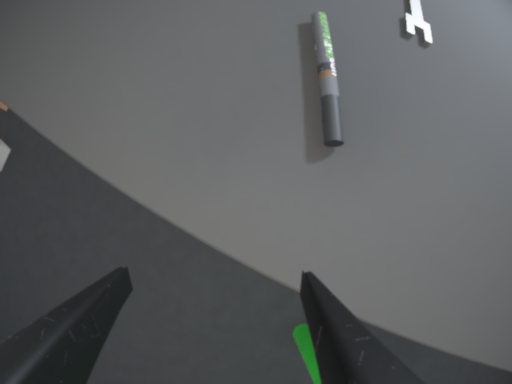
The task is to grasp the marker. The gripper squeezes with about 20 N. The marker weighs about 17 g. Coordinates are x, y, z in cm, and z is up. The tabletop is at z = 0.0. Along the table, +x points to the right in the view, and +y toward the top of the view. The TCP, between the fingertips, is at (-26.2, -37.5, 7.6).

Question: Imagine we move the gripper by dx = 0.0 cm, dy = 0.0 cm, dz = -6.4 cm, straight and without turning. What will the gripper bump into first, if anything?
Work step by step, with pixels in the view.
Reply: Path of the gripper's tip: (211, 283) to (225, 266)
Height above the table: 7.6 cm to 1.2 cm
Nothing is in the way.
Answer: Nothing

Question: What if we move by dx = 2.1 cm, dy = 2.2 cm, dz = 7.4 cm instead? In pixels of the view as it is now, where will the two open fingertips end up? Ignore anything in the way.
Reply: (66, 232) and (456, 229)

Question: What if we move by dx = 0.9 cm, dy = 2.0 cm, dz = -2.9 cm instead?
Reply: (165, 237) and (306, 238)
